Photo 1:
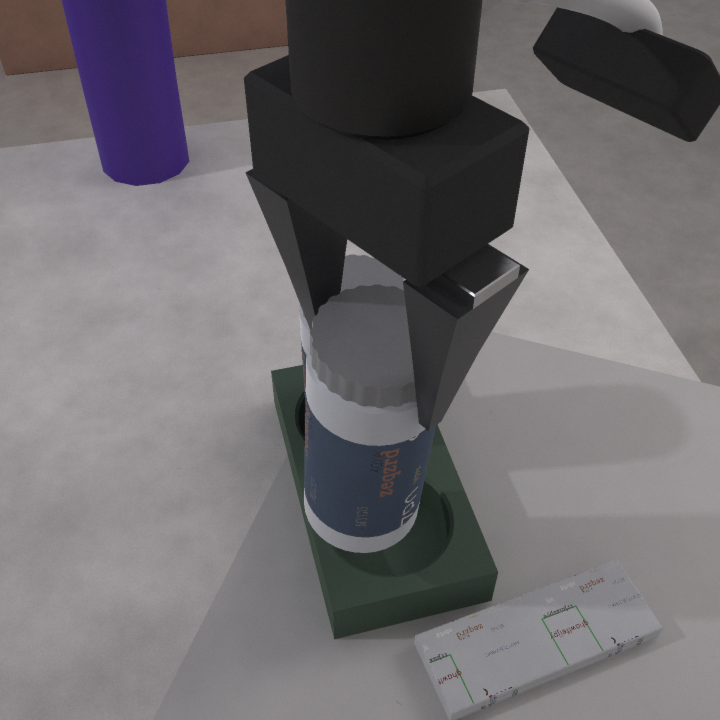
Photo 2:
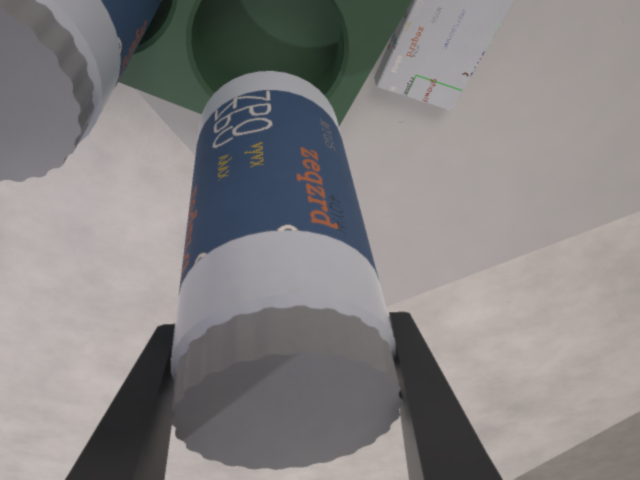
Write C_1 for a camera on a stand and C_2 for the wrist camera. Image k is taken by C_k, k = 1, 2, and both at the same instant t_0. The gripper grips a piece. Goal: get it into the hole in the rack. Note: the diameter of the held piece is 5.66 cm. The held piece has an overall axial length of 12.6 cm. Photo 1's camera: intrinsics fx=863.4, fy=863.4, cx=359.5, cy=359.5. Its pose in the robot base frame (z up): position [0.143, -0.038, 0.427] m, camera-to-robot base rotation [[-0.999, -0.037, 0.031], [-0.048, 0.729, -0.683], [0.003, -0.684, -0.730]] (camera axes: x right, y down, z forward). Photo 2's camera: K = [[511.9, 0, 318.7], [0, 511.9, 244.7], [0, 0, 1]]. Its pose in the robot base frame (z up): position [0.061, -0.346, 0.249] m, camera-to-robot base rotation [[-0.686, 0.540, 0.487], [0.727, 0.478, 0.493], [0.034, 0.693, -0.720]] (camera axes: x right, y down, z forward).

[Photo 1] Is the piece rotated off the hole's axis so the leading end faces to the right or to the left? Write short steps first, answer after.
Leading end at (361, 503)
50 mm back along its center line: (367, 445)
If it were straight, that would be at (361, 441)
The difference has a component of 6.2 px to the right
At about 2.21 px/mm, that's 6.2 / 2.21 = 2.8 mm
Its rear end leans asin(2.8 / 50) = 3° that way, so its leading end points to the left
=> left
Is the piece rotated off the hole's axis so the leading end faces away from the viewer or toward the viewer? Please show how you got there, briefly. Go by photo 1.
Leading end at (361, 503)
50 mm back along its center line: (367, 445)
If it were straight, that would be at (361, 441)
The difference has a component of 4.3 px toward the viewer
At about 1.76 px/mm, that's 4.3 / 1.76 = 2.4 mm
Its rear end leans asin(2.4 / 50) = 3° that way, so its leading end points away from the viewer
=> away
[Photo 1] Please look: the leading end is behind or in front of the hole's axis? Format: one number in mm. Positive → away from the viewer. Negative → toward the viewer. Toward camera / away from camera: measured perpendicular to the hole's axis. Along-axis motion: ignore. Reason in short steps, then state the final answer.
Photo 1: leading end at (361, 503), hole at (388, 518)
Photo 2: leading end at (269, 134), hole at (268, 51)
Let g be the gap along the axis, d the offset away from photo 1's camera, and s the offset to the right in photo 1
s ≈ -14.5 mm
In photo 1 it looks 6.7 mm out along the axis: 0.54 g + 0.84 d + 0.02 s = 6.7
In photo 2 it looks 31.8 mm out along the axis: 0.4 g - 0.51 d - 0.76 s = 31.8
Solving: g = 34.4 mm, d = -13.8 mm
=> -13.8
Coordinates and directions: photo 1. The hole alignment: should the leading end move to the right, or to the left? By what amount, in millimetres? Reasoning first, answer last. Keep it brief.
Leading end at (361, 503), hole at (388, 518)
Gap along the axis ≈ 34.6 mm
Pushed straight in, it lands at (360, 540)
Its miss has a component of 27.2 px to the left
Scale that way ≈ 1.88 px/mm
Offset = 27.2 / 1.88 = 14.5 mm
=> right, 14.5 mm
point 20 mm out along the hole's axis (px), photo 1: (389, 497)
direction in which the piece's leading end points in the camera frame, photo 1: [-0.06, 0.64, 0.76]
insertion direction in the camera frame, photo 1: [0.00, 0.68, 0.73]
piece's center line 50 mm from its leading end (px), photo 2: (275, 212)
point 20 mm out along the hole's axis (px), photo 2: (266, 72)
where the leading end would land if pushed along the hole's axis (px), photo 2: (272, 94)
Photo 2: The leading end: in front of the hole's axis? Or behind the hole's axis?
behind
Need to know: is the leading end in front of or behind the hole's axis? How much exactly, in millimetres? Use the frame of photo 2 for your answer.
behind, 19.8 mm
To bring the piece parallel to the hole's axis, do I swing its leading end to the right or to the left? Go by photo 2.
right
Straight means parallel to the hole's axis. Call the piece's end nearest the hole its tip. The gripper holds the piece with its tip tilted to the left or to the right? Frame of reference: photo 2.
The tip is tilted to the left.
